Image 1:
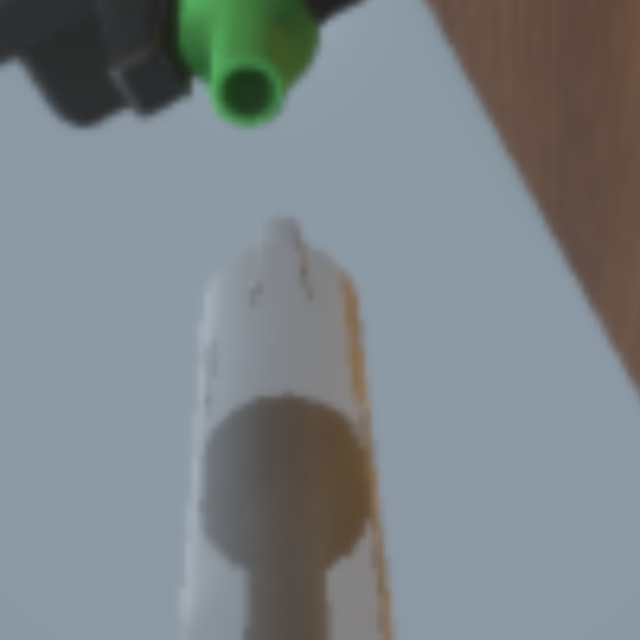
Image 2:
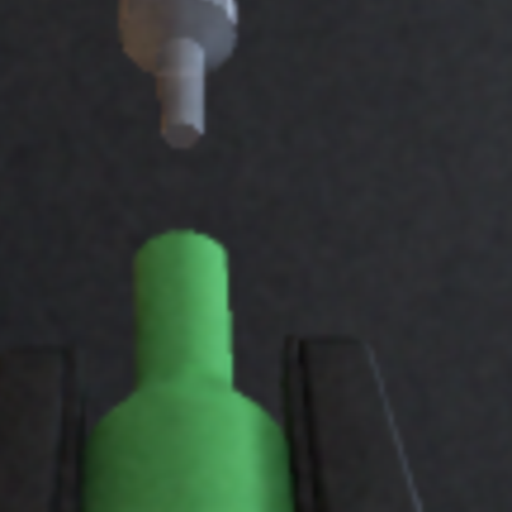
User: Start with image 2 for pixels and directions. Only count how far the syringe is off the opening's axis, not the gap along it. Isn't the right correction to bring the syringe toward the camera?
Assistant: Yes
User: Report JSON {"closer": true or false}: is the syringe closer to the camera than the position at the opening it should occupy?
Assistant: {"closer": false}
